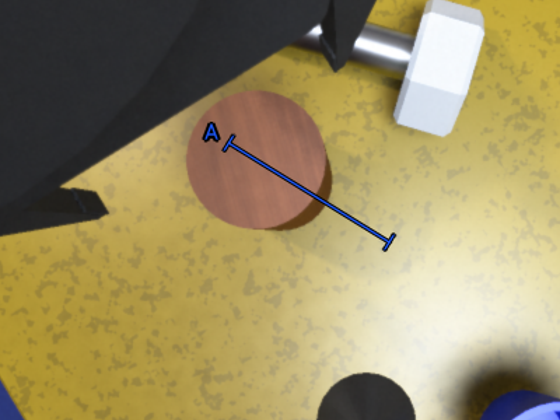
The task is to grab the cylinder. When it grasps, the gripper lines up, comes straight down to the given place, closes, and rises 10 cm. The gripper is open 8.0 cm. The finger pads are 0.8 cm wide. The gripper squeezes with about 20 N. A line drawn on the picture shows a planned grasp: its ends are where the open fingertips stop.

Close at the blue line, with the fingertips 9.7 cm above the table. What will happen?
A finger hits the cylinder on the way in.
